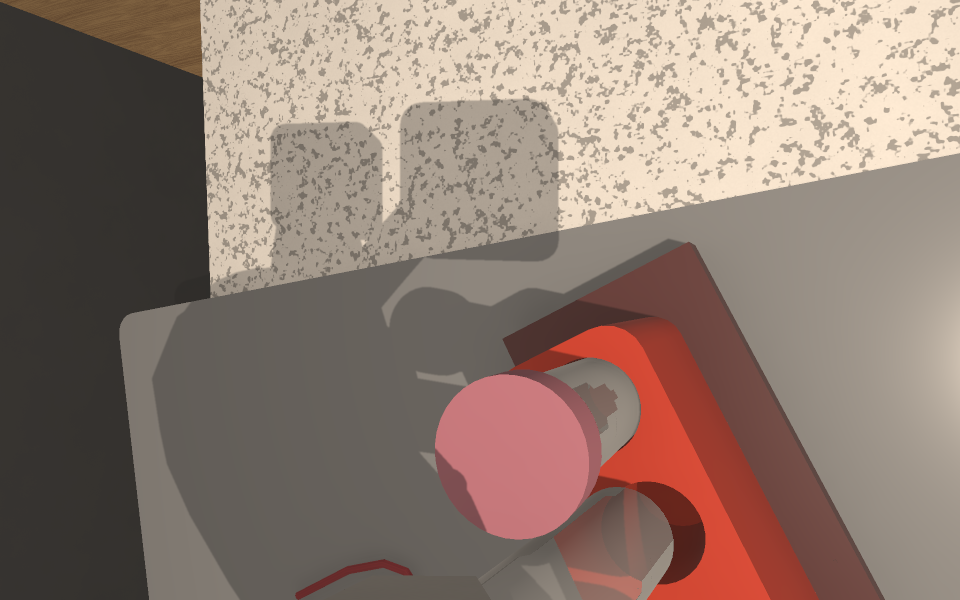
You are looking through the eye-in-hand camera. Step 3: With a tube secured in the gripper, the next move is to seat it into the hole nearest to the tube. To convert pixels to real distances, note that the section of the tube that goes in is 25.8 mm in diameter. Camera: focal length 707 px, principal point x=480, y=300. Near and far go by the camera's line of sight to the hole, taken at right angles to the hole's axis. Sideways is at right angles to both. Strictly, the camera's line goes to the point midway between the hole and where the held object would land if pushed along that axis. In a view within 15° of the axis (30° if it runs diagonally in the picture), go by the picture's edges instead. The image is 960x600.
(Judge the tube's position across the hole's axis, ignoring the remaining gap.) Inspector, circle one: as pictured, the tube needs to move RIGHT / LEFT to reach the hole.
Right
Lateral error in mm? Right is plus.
-5.4 mm
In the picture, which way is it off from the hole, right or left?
left
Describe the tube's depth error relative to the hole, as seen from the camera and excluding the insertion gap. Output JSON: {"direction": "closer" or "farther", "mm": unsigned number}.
{"direction": "farther", "mm": 3.1}
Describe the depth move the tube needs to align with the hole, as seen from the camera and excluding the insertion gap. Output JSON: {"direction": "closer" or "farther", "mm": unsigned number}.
{"direction": "closer", "mm": 3.1}
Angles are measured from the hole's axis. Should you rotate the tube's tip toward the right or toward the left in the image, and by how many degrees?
Toward the left, 4°
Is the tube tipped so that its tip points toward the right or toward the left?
Its tip points toward the right.
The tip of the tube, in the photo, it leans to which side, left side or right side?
right
